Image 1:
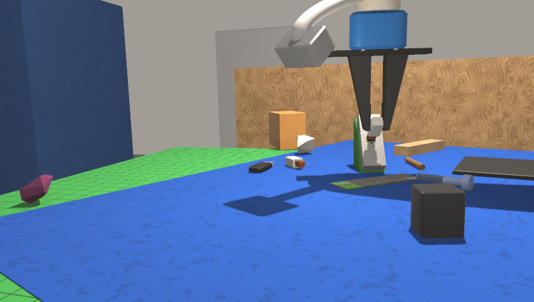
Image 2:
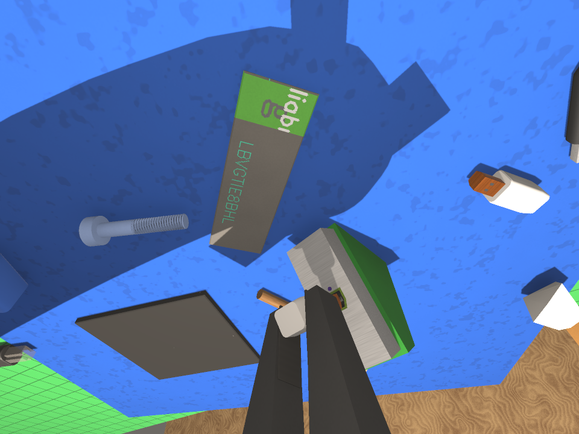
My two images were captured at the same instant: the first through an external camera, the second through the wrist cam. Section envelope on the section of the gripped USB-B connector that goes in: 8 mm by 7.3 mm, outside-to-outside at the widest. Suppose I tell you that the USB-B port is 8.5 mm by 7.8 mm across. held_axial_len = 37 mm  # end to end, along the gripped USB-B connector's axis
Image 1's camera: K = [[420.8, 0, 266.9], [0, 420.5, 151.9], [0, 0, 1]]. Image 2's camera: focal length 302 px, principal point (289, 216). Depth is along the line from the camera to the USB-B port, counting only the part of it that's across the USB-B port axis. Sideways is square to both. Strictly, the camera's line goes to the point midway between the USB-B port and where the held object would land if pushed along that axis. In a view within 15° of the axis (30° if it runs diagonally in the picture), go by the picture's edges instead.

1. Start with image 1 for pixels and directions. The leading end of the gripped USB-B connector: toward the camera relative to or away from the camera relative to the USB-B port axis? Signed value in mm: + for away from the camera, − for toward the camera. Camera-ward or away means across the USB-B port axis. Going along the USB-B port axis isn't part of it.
+1.0
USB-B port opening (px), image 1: (370, 137)
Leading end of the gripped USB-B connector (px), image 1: (371, 136)
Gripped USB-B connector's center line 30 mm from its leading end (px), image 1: (376, 124)
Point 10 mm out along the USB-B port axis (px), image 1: (372, 133)
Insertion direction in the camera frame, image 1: [0.06, 0.42, 0.91]
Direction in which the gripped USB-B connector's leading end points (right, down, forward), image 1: [0.06, 0.42, 0.91]
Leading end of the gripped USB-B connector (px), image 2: (334, 304)
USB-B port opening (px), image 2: (336, 301)
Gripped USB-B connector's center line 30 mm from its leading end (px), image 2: (299, 316)
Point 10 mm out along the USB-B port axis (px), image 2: (326, 304)
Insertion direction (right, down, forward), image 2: [0.58, 0.07, 0.81]
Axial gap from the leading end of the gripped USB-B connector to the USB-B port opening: 1.7 mm
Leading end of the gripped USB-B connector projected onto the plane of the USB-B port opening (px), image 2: (335, 303)
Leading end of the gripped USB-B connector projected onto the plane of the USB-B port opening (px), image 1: (371, 137)
